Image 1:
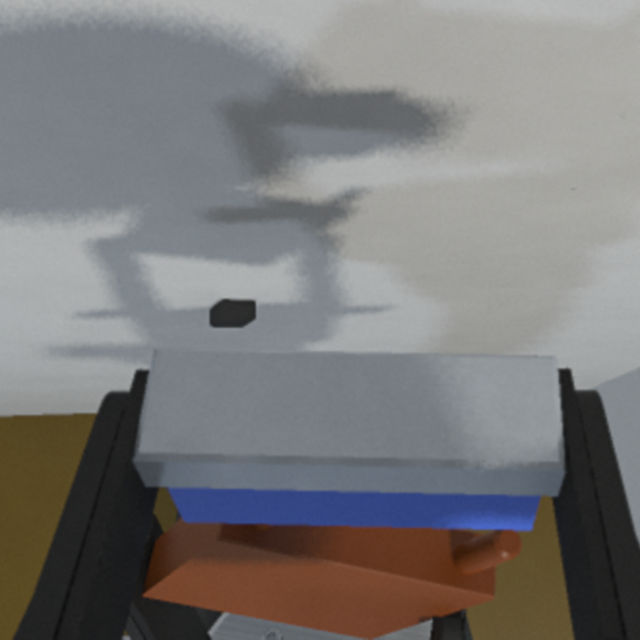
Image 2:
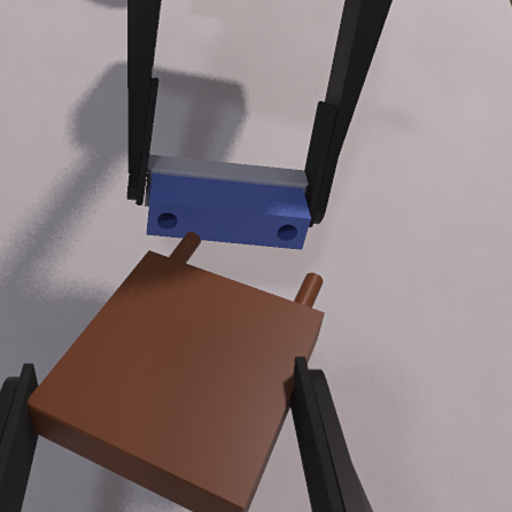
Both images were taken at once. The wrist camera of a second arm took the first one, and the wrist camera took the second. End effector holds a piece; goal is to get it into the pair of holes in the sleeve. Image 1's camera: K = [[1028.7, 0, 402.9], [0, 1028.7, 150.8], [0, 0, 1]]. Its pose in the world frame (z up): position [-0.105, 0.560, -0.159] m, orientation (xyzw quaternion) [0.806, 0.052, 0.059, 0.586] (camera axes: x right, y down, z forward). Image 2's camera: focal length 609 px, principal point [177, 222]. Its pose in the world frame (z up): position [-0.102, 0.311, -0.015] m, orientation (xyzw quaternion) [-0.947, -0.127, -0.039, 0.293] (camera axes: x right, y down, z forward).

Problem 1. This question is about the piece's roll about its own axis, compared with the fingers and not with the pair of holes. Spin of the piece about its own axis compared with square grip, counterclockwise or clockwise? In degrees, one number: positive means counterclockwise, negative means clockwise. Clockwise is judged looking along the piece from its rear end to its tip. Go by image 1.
-4
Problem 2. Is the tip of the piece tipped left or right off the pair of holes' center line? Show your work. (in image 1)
Tip at [405, 517]
50 mm back along its center line: [293, 576]
If it were straight, that would be at [406, 610]
The difference has a component of 110.8 px left
At about 5.43 px/mm, that's 110.8 / 5.43 = 20.4 mm
Its rear end leans asin(20.4 / 50) = 24° that way, so its tip points right
Answer: right
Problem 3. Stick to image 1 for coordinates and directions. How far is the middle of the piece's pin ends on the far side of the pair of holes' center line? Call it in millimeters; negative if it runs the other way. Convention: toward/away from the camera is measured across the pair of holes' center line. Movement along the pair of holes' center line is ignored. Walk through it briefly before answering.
Image 1: tip at [405, 517], pair of holes at [359, 484]
Image 2: tip at [252, 257], pair of holes at [227, 226]
Let g be the gap along the axis, d the offset away from image 1's camera, and s the offset to the right in image 1
s ≈ 6.2 mm
In image 1 it looks 5.4 mm out along the axis: 0.35 g - 0.93 d + 0.06 s = 5.4
In image 2 it looks 8.8 mm out along the axis: 0.59 g + 0.77 d + 0.25 s = 8.8
Solving: g = 13.0 mm, d = -0.5 mm
Answer: -0.5
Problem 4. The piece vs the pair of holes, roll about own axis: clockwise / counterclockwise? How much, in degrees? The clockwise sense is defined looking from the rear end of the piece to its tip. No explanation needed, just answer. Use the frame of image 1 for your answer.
3 degrees counterclockwise
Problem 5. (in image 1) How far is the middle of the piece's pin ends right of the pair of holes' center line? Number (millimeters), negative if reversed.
6.2
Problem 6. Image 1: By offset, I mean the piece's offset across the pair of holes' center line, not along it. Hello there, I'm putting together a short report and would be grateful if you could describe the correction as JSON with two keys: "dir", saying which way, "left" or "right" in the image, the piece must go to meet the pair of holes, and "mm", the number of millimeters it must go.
{"dir": "left", "mm": 6.2}
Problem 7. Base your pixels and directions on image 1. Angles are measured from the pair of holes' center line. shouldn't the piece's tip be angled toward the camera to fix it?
no
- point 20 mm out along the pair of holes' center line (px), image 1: [364, 532]
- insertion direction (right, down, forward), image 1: [-0.01, -0.62, -0.78]
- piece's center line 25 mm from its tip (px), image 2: [216, 318]
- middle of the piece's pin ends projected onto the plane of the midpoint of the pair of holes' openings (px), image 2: [248, 229]
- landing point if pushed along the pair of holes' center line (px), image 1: [404, 484]
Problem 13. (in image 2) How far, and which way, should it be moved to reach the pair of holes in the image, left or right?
6.0 mm left
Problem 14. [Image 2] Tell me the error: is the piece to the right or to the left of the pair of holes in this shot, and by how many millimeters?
To the right, 6.0 millimeters
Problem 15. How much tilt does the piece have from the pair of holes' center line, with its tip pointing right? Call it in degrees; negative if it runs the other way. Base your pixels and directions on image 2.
25
